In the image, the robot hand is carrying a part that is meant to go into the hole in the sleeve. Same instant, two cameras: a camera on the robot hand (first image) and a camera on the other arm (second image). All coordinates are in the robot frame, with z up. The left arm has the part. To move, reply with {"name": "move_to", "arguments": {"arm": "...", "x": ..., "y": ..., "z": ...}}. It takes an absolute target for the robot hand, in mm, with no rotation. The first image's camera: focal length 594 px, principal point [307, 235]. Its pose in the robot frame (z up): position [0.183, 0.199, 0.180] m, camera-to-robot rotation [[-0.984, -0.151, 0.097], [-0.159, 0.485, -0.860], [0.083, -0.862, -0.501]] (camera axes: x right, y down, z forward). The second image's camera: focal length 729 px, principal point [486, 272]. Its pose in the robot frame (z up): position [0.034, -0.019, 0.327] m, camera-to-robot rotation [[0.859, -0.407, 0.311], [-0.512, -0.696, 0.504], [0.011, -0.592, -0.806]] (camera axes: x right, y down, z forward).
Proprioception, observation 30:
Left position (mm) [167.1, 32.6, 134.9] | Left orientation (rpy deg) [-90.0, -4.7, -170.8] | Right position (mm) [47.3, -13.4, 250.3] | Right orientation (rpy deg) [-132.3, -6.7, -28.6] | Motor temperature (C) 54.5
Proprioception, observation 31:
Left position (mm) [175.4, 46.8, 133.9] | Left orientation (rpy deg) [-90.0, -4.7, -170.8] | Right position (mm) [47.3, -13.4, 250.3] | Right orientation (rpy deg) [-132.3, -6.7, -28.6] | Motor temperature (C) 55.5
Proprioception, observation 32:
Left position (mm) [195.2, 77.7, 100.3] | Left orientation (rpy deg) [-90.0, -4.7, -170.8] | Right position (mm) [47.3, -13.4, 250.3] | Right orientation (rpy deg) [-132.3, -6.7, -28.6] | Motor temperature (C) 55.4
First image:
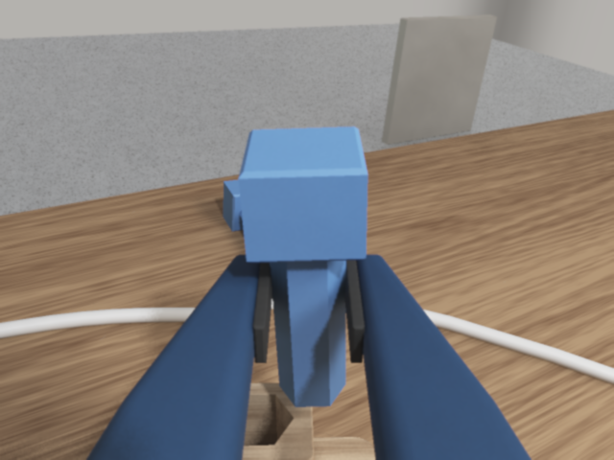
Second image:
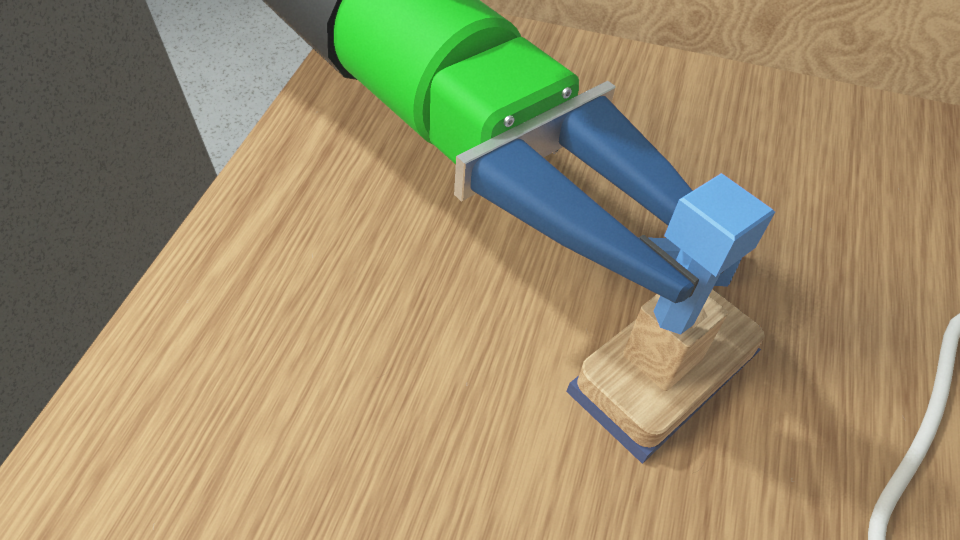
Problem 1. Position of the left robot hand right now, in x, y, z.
[195.2, 77.7, 100.3]

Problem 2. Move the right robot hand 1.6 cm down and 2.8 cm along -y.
{"name": "move_to", "arguments": {"arm": "right", "x": 47.3, "y": -41.4, "z": 234.3}}
